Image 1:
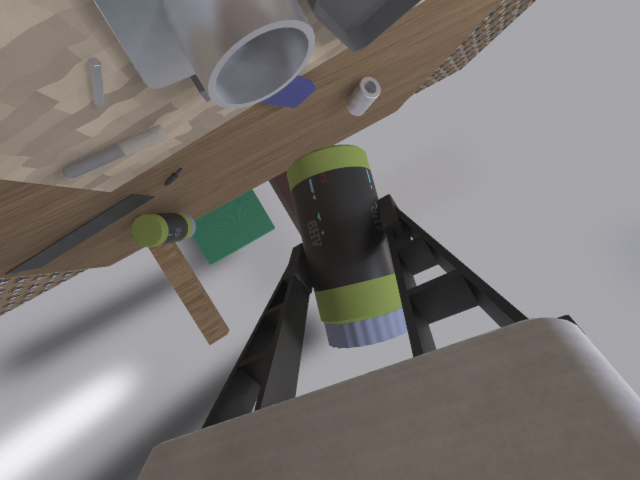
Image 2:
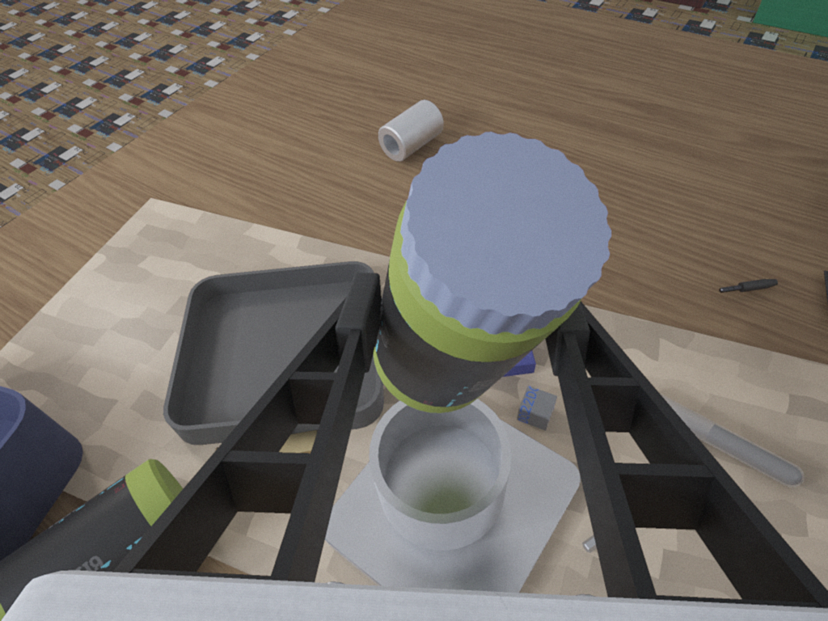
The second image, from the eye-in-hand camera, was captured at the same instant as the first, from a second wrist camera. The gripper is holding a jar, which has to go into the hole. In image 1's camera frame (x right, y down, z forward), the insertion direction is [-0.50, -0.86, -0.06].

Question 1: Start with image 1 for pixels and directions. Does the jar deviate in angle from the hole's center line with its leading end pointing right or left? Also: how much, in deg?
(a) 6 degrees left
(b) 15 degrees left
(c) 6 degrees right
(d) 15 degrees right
d
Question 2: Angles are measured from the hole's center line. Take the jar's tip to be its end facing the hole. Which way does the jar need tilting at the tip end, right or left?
Left
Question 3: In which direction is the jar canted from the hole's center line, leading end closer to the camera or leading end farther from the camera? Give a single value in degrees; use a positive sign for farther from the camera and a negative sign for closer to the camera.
13
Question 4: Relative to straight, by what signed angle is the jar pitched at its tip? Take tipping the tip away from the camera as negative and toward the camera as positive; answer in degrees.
-13°
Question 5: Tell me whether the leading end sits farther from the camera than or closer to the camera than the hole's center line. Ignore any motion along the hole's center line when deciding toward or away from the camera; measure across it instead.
Farther
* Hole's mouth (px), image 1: (263,70)
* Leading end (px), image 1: (325,163)
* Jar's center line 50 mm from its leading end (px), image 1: (345,242)
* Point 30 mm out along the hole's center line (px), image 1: (291,119)
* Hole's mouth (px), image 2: (439,451)
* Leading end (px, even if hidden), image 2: (435,351)
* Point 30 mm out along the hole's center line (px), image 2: (437,421)
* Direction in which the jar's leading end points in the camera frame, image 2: [-0.13, 0.36, 0.92]
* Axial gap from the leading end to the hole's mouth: 58 mm
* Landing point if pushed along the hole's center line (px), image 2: (438,418)
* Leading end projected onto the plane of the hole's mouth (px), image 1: (277,77)
